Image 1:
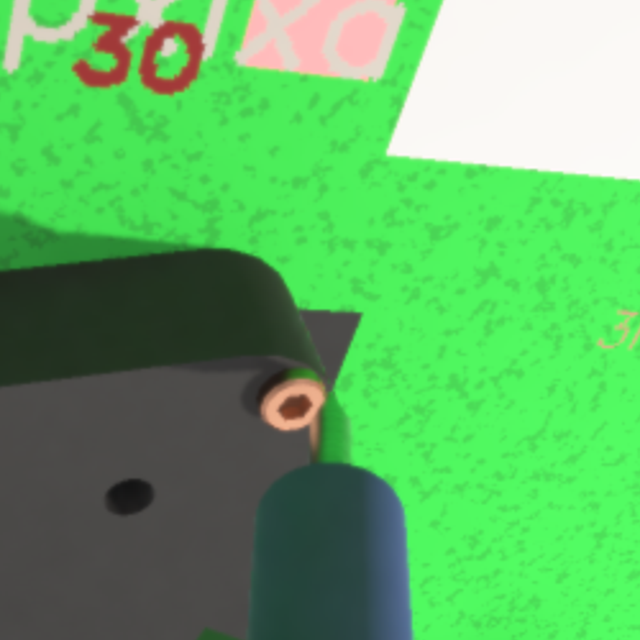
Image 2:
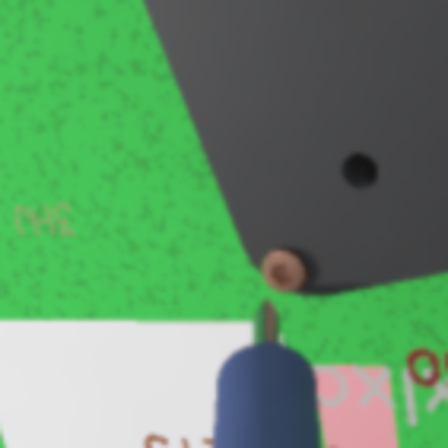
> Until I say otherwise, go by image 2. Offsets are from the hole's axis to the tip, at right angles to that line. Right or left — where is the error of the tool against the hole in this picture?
Left
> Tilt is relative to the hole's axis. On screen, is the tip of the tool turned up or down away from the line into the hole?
up
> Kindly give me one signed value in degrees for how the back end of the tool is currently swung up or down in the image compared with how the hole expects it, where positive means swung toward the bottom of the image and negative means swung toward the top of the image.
+4°
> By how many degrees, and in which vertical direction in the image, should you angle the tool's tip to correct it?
4° down
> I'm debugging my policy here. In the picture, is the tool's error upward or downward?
Downward
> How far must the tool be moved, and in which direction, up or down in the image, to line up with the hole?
19.5 mm up
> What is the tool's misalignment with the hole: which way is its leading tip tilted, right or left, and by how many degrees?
Left, 21 degrees
